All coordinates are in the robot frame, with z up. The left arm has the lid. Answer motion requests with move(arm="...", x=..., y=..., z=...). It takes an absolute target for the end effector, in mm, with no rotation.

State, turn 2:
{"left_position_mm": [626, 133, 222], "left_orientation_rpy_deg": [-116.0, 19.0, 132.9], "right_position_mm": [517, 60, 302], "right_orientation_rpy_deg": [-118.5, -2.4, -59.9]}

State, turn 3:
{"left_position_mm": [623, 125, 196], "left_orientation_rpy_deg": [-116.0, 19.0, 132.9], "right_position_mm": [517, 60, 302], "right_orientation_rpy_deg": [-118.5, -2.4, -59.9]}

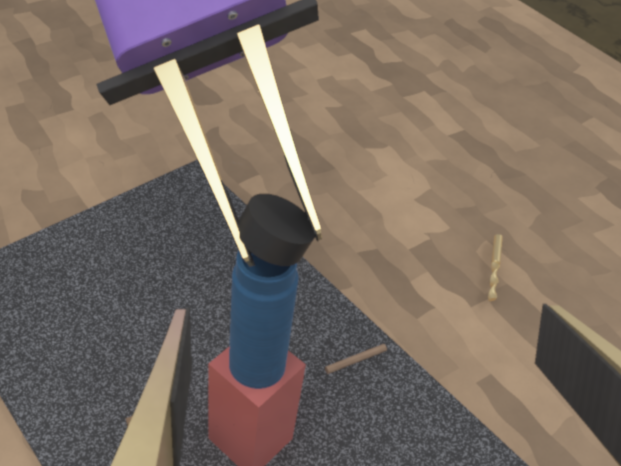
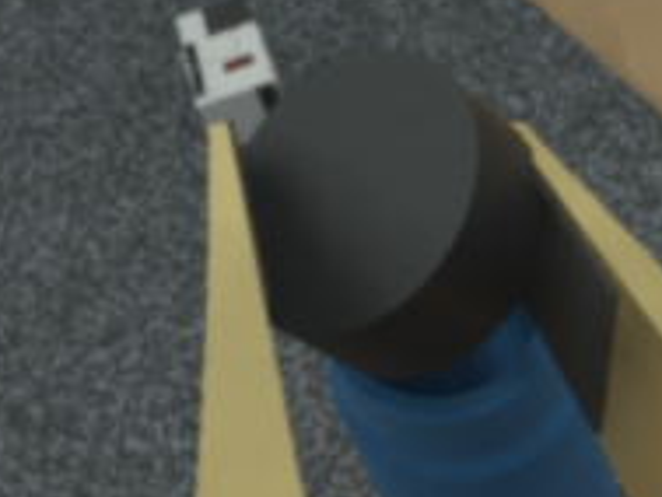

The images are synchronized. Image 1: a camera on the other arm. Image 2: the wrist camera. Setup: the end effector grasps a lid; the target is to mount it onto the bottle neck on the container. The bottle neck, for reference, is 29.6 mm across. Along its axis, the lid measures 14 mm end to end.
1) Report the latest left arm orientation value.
[-116.0, 19.0, 132.9]
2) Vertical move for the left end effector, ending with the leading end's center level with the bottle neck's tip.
move(arm="left", x=623, y=125, z=182)
